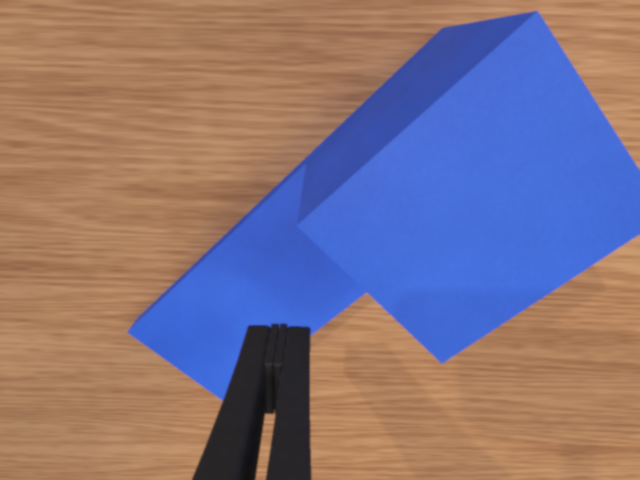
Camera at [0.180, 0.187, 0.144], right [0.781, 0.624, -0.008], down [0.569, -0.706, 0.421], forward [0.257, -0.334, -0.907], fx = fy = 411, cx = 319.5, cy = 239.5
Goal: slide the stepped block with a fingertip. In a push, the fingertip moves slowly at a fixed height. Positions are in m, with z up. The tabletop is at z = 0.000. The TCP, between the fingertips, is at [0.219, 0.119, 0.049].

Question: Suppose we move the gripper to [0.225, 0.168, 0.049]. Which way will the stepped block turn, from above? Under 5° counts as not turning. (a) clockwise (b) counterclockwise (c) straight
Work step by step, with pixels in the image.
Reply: The push goes from [279, 346] to [413, 237].
In the image, it goes mostly right.
The center of mass is at [393, 209]. Projected to the push's height, it's at [407, 242].
The push's line passes through the center of mass.
Pushing right, through the center of mass, slides it with almost no turn.
Answer: c

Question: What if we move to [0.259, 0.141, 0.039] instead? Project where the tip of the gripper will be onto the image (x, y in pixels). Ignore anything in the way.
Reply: [428, 345]

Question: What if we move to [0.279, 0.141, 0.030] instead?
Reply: [461, 357]

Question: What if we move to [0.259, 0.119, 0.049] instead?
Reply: [383, 411]

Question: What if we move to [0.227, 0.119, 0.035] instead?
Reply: [305, 330]

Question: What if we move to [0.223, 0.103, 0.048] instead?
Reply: [262, 382]
